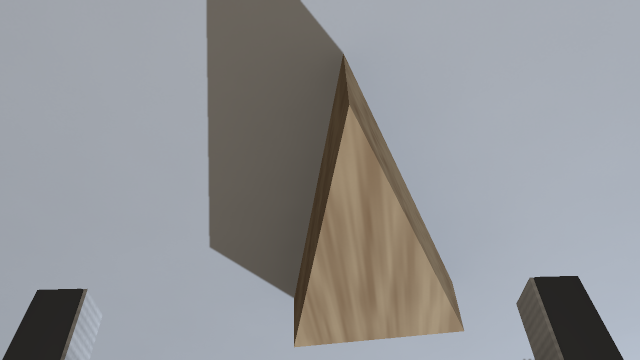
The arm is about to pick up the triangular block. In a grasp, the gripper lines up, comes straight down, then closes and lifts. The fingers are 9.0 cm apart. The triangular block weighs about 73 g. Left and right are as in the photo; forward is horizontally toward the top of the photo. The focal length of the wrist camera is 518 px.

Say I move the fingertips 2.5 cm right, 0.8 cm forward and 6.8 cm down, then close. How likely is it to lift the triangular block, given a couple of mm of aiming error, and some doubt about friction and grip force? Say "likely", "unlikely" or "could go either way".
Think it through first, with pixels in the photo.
Open fingertips: (238, 79) and (545, 74)
Their height above the table: 0.7 cm
Way in: clear.
The fingers overlap it by 1.8 cm from their tips.
Width at the pads: 0.4 cm
Once gripped, the pads press on it about 15° from head-on.
Weight: about 73 g
Center of mass: (368, 258), 8.2 cm horizontally from the middle of where it's gripped
The pads can hold that.
Answer: likely

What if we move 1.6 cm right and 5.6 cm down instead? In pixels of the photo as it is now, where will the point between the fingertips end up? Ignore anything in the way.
(363, 124)

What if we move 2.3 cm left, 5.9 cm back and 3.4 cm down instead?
(244, 304)

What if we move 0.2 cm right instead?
(322, 295)
